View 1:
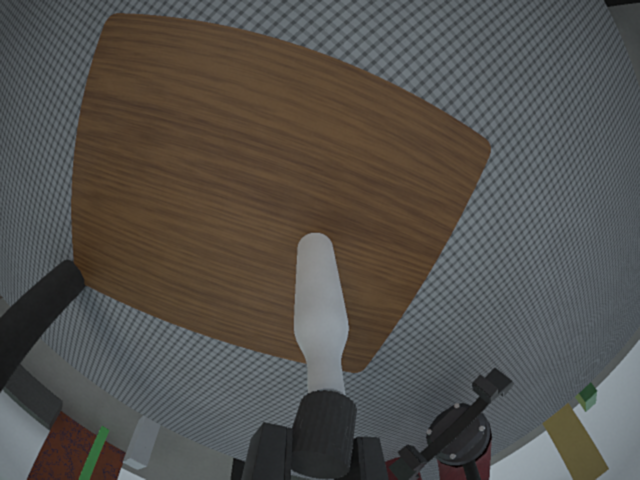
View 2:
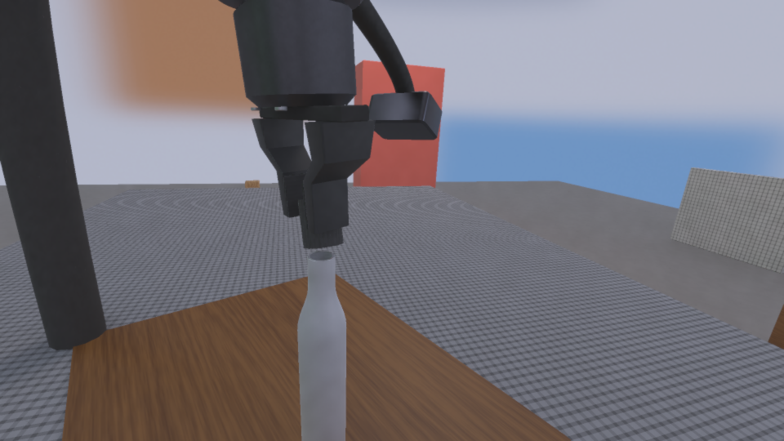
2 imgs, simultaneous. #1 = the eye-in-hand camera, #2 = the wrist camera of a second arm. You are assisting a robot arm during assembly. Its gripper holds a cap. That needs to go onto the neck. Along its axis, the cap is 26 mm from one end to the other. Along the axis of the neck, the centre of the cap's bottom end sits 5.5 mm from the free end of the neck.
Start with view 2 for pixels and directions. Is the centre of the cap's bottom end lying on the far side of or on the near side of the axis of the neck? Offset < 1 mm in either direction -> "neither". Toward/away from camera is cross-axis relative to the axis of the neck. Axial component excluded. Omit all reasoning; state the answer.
Far side
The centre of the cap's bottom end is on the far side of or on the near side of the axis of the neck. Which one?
Far side
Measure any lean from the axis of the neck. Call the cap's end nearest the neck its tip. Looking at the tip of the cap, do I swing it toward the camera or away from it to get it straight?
Away
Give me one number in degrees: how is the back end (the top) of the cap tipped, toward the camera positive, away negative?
-13°
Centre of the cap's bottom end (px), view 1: (328, 408)
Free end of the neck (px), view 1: (326, 399)
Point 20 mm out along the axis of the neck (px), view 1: (330, 443)
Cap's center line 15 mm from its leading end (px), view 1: (321, 440)
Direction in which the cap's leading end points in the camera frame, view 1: [0.18, -0.30, 0.94]
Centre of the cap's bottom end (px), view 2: (323, 245)
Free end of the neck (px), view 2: (321, 255)
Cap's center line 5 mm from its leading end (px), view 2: (322, 236)
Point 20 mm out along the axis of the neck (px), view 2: (320, 220)
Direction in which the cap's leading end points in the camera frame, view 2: [0.10, 0.99, 0.07]
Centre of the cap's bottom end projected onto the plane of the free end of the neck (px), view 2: (323, 254)
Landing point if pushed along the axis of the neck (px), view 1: (327, 396)
